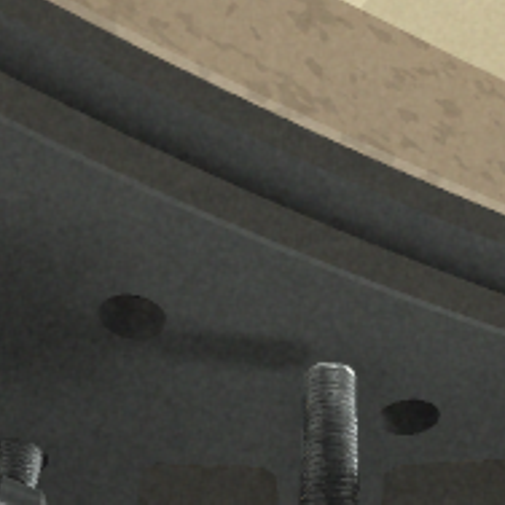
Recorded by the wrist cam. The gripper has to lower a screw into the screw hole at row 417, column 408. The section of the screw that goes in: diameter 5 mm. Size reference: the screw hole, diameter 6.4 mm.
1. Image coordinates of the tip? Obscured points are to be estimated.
(329,377)
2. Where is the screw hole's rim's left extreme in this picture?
(377,420)
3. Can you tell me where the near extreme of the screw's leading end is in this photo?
(327,360)
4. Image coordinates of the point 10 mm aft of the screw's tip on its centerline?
(329,457)
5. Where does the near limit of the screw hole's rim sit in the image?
(408,399)
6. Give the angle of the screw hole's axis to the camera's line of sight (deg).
53
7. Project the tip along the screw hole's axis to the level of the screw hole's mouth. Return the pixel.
(328,358)
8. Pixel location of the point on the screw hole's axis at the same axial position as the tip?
(410,436)
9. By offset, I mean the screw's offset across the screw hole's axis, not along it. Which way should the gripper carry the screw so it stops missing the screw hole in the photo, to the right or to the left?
It should carry it to the right.
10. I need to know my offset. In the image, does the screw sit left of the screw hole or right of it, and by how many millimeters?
Left of it, 7 mm
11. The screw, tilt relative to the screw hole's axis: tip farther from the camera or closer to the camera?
farther
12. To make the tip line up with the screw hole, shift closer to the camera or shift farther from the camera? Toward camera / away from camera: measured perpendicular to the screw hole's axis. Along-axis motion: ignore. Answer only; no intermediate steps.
farther
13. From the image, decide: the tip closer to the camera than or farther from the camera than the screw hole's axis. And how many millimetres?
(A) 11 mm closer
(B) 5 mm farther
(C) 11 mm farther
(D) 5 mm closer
A
